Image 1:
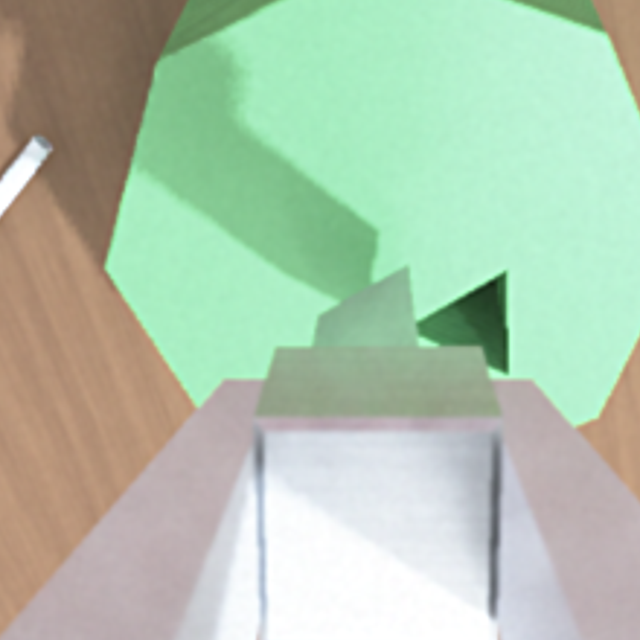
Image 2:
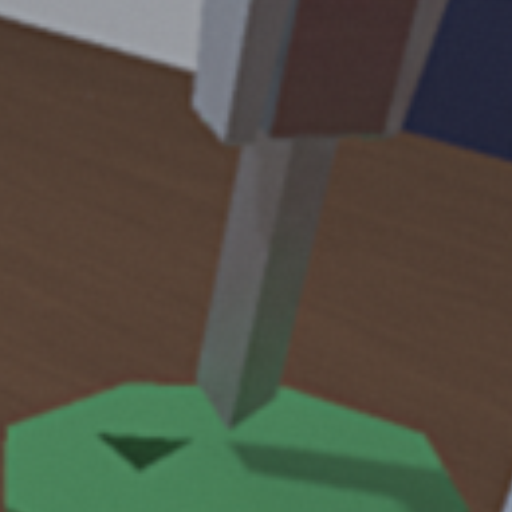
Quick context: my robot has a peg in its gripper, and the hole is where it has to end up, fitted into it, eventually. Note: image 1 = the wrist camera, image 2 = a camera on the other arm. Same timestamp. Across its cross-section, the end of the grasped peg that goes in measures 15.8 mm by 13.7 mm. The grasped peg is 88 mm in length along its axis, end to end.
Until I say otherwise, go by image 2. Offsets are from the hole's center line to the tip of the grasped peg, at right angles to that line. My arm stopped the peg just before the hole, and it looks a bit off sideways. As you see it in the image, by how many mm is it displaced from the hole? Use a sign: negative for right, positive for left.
-16.7 mm
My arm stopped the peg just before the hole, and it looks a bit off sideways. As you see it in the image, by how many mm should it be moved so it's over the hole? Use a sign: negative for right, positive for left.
+16.7 mm
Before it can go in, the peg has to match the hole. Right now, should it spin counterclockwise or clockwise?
counterclockwise
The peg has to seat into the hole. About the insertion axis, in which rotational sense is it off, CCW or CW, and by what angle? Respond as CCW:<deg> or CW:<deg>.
CW:4
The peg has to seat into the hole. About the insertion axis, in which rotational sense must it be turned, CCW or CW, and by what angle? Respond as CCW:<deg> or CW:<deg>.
CCW:4
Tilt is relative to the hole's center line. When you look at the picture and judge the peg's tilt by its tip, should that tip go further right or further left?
The tip should go further right.
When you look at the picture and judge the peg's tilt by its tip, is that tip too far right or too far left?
The tip is too far left.
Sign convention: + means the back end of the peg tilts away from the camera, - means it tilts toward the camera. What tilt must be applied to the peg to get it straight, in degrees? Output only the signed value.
+14
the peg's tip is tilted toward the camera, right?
no
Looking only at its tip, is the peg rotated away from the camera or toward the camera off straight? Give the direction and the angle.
Away from the camera, 14°
